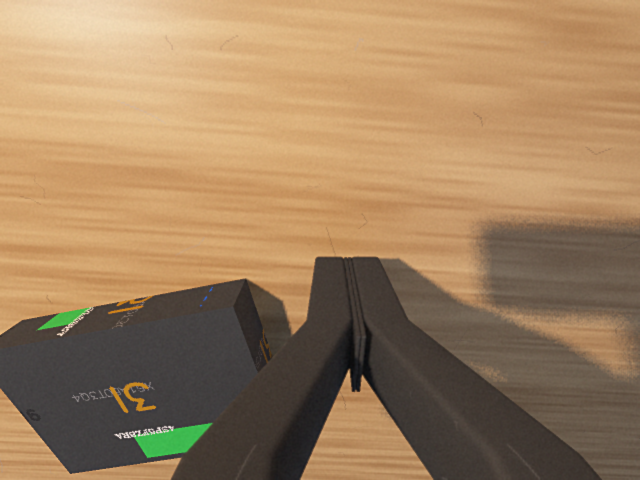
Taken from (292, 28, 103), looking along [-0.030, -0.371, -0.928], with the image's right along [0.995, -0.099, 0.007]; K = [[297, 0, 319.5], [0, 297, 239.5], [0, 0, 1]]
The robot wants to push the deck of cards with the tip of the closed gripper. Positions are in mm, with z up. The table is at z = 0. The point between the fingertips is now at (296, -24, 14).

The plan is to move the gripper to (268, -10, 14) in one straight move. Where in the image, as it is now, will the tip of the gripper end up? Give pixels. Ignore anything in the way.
(258, 251)

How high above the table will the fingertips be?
14 mm

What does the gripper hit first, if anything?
Nothing
